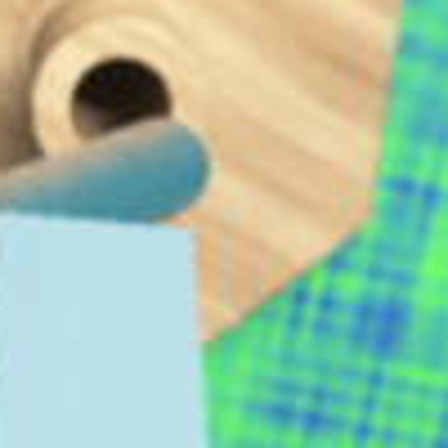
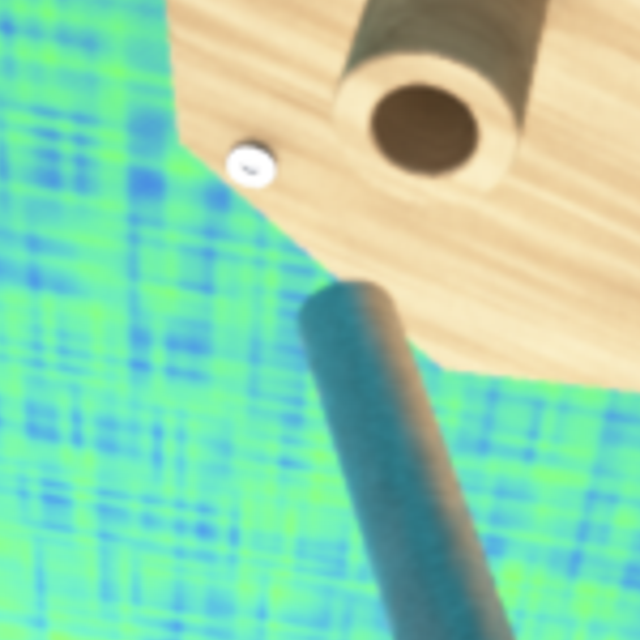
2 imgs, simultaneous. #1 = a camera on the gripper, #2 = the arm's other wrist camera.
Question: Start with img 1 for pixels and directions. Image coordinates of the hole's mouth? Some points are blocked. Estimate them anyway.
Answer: (120, 109)
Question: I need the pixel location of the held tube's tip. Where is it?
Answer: (163, 166)
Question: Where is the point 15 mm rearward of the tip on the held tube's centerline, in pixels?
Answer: (103, 192)
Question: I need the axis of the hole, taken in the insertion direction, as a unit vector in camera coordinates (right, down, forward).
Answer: [-0.01, -0.06, 1.00]
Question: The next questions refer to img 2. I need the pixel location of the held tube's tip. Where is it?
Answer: (346, 317)
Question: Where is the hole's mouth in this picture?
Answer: (425, 131)
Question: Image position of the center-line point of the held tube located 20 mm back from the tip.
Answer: (402, 486)
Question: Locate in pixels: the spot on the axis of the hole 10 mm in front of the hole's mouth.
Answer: (407, 197)
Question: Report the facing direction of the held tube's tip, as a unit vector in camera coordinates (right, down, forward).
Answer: [-0.34, -0.69, 0.64]
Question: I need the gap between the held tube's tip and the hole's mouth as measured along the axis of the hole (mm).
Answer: 27
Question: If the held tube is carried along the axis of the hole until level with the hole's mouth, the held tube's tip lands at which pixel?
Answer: (398, 129)
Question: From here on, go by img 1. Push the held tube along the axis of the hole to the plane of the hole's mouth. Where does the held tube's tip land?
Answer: (144, 110)
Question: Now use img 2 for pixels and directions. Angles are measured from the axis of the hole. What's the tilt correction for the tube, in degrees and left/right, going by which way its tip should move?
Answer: 22.6° right
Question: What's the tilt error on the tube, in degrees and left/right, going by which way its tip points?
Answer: 22.6° left
